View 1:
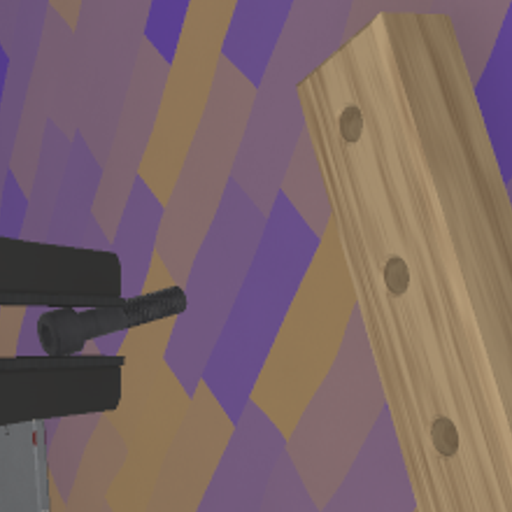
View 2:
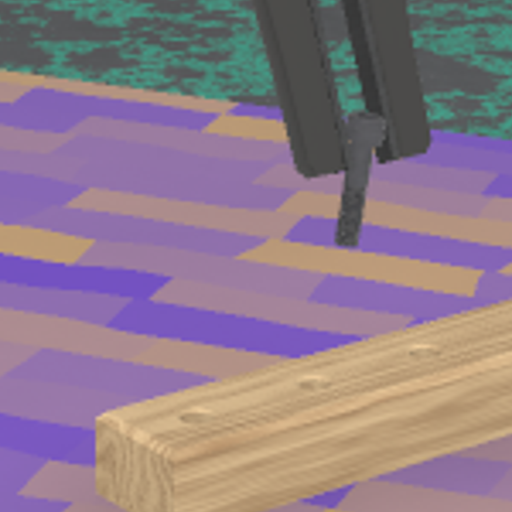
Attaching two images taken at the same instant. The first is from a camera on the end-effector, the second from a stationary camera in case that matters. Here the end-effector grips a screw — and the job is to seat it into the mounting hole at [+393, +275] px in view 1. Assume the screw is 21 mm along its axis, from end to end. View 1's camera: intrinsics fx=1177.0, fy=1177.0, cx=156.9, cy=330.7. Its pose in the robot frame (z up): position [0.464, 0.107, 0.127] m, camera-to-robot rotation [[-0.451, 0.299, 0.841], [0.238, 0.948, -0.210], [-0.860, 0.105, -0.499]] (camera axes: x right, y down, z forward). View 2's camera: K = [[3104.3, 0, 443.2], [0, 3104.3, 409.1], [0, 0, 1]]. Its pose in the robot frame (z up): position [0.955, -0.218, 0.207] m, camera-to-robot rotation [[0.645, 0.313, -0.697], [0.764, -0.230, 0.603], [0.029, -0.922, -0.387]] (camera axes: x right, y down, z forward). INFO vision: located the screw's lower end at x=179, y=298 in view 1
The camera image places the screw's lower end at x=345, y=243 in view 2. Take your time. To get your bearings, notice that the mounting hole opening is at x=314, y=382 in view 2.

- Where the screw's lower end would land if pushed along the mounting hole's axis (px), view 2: x=343, y=410
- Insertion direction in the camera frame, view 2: [-0.03, 0.92, 0.39]

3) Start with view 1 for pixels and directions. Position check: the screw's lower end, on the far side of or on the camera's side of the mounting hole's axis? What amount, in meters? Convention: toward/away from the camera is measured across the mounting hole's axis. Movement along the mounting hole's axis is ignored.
0.0123 m to the far side
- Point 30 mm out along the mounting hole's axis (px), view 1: x=216, y=295
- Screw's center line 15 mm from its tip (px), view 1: x=85, y=325
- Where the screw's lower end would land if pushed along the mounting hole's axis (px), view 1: x=338, y=281
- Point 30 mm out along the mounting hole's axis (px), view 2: x=316, y=208
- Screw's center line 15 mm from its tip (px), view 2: x=360, y=152

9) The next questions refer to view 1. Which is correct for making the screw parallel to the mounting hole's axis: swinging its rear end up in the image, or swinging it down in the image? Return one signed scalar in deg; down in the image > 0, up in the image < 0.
-8

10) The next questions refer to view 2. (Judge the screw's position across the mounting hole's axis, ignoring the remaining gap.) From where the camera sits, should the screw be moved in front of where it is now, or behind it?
behind

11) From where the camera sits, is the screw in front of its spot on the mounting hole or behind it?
in front
